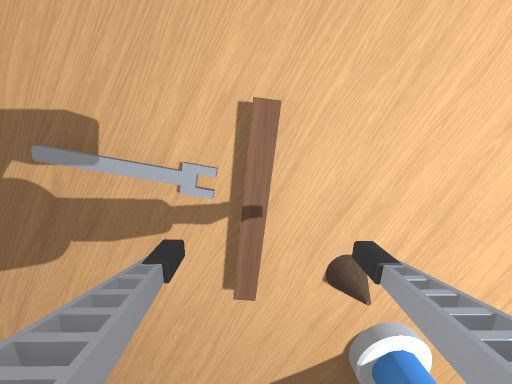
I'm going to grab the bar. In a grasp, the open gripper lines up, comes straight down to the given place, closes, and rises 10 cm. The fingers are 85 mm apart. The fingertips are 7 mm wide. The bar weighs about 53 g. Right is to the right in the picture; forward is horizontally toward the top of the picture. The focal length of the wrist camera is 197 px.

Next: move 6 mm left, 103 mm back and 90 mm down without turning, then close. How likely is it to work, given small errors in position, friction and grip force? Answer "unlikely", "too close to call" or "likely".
likely

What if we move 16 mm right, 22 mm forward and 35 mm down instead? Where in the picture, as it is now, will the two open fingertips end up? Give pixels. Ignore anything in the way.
[224, 189] and [353, 191]
